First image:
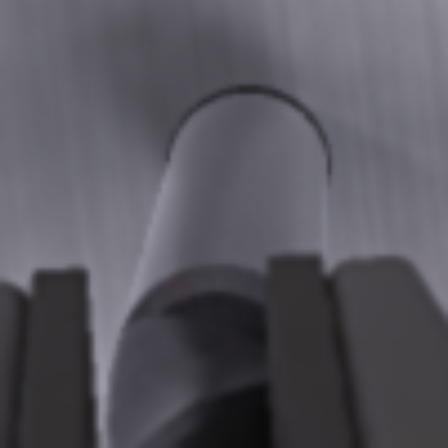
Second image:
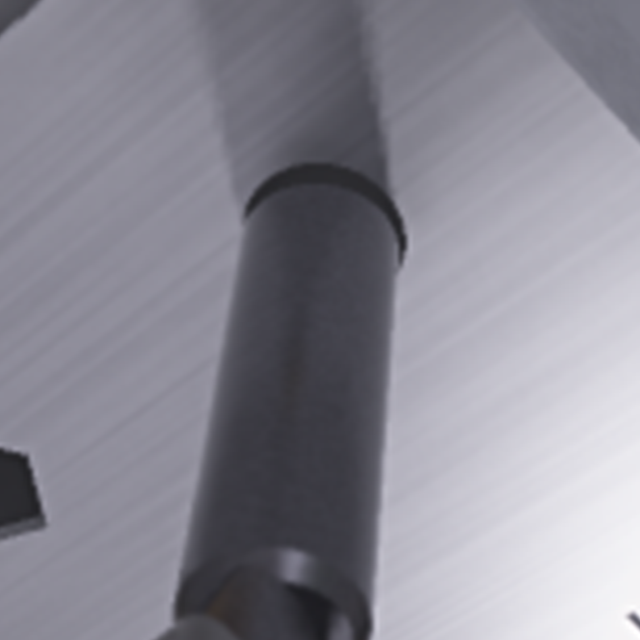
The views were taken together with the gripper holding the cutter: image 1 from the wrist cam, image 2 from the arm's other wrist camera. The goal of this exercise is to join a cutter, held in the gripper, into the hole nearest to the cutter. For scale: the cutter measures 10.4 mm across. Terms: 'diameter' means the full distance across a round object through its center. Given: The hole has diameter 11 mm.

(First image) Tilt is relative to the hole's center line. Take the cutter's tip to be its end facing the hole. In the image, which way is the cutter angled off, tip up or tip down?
Tip up
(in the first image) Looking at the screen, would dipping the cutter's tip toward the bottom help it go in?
Yes
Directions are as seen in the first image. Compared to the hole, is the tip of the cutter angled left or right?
Right.
